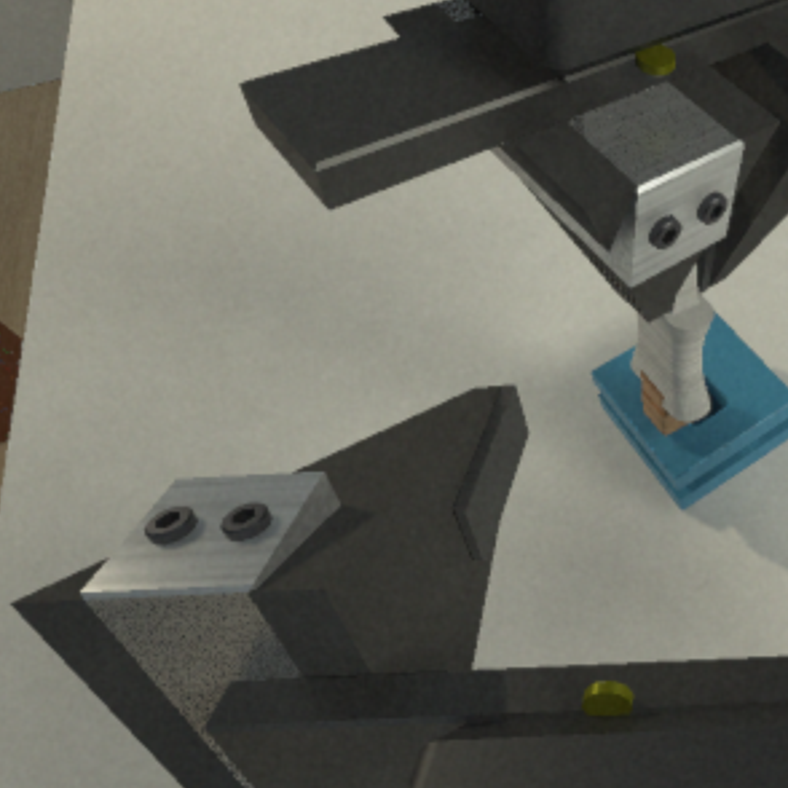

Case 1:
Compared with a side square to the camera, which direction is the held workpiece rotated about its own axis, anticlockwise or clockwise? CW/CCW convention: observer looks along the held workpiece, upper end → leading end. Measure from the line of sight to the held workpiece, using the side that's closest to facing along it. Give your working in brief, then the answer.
Across its leading end, its midline runs from [653, 423] to [686, 406]
Square to the camera, that would run from [650, 414] to [690, 414]
So it's rolled about 32° anticlockwise
So: Anticlockwise
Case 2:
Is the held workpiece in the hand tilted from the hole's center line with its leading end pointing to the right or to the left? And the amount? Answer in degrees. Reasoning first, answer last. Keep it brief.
Leading end at [670, 414]
30 mm back along its center line: [669, 323]
If it were straight, that would be at [655, 337]
The difference has a component of 15.5 px to the right
At about 4.83 px/mm, that's 15.5 / 4.83 = 3.2 mm
Its upper end leans asin(3.2 / 30) = 6° that way, so its leading end points to the left
So: 6 degrees left
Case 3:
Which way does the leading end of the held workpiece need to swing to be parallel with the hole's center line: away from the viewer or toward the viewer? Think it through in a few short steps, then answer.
If it were straight, the held workpiece would be seen about 33° from end-on
It's seen about 39° from end-on
Its upper end leans 39 - 33 = 6° away from the viewer, so its leading end points toward the viewer
So: Away
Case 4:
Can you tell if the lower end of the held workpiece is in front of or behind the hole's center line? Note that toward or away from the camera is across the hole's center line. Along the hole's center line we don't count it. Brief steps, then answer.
Leading end at [670, 414], hole at [699, 400]
Gap along the axis ≈ 1.1 mm
Pushed straight in, it lands at [670, 417]
Its miss has a component of 12.2 px toward the viewer
Scale that way ≈ 3.48 px/mm
Offset = 12.2 / 3.48 = 3.5 mm
So: In front
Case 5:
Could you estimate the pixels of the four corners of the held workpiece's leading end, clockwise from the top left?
[642, 410], [676, 393], [698, 418], [664, 436]
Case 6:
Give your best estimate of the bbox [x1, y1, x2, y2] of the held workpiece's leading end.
[642, 393, 698, 436]
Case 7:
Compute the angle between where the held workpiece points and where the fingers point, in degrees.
9
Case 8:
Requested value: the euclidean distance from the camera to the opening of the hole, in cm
18.9 cm
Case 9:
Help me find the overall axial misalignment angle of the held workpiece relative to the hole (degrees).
9
